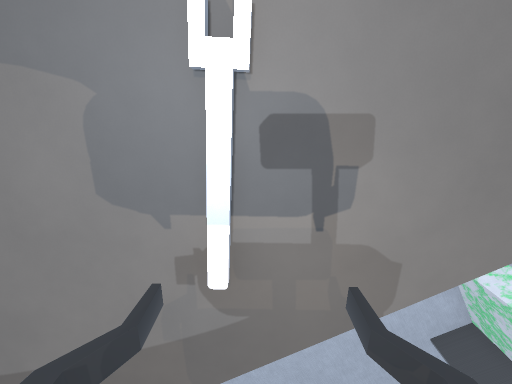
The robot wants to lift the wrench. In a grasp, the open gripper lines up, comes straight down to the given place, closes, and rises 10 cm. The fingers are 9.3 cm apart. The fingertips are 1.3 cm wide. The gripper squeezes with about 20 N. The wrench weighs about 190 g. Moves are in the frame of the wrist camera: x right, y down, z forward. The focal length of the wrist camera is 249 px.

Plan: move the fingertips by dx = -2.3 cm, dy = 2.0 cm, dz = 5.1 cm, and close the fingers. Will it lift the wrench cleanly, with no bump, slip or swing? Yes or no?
No

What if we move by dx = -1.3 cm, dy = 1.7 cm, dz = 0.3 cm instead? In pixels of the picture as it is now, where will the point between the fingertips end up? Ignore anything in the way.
[230, 327]

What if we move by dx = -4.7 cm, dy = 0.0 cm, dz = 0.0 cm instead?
[160, 296]

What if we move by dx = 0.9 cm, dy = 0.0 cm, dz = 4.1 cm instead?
[268, 270]

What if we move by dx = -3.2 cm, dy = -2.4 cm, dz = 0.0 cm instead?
[191, 247]

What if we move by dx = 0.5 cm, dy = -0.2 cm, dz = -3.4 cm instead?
[268, 330]

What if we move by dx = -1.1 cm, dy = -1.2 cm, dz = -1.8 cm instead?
[227, 286]

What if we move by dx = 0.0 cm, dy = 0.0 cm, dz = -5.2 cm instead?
[253, 369]
